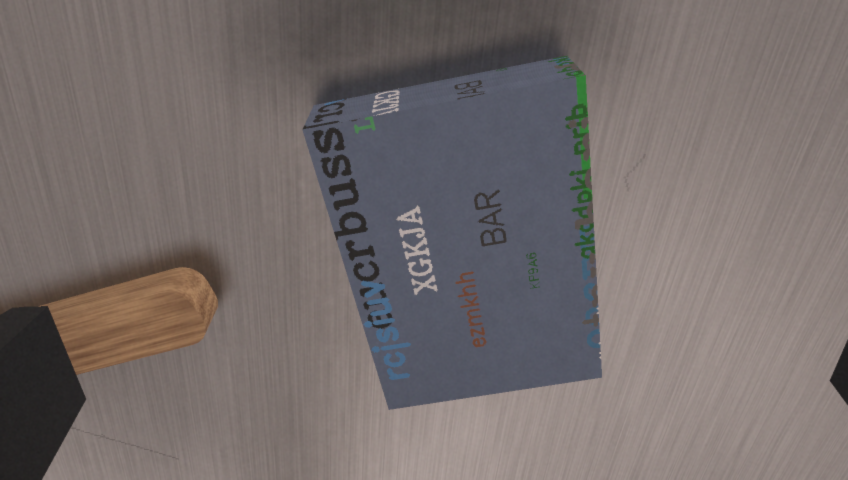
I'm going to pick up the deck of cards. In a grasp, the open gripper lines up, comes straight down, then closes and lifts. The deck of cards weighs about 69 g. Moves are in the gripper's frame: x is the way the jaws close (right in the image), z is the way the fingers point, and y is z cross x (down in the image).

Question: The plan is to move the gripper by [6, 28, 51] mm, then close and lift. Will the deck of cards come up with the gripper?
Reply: No.

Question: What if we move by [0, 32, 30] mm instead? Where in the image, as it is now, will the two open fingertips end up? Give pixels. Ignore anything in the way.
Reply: [189, 373] and [705, 361]

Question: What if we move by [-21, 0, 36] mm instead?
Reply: [52, 229] and [618, 216]
